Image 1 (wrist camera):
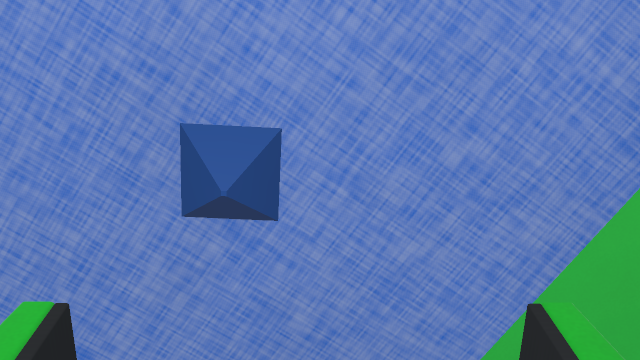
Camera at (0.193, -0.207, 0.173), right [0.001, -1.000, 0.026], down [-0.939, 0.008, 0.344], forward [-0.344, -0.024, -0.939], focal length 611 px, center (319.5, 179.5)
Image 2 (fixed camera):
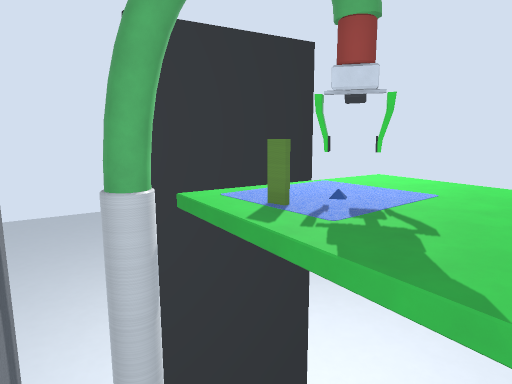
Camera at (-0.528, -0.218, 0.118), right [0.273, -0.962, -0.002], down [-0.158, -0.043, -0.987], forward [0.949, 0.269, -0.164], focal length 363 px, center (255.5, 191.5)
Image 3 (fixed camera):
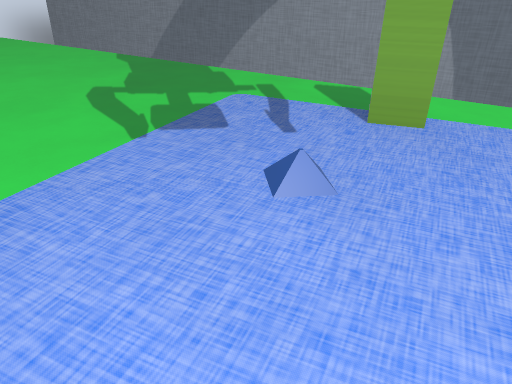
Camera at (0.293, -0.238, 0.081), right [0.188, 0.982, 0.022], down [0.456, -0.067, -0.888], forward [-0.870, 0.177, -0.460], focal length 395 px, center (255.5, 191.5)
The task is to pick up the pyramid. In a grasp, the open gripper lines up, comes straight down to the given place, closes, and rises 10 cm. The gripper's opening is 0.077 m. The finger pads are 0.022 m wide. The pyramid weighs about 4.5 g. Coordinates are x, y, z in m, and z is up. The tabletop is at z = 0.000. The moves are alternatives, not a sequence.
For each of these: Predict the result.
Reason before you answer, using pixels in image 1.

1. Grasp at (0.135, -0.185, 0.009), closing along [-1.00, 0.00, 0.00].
Open fingertips: (233, 293) and (218, 36)
Their height above the table: 0.009 m
Way in: clear.
The fingers overlap it by 0.008 m from their tips.
They meet a corner or a slope.
That's too steep for friction to hold.
Answer: It slips out of the fingers as they lift.

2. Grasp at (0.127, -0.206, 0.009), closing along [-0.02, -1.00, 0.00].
Open fingertips: (167, 198) and (434, 200)
Their height above the table: 0.009 m
Way in: clear.
The fingers overlap it by 0.007 m from their tips.
They meet a corner or a slope.
That's too steep for friction to hold.
Answer: It slips out of the fingers as they lift.
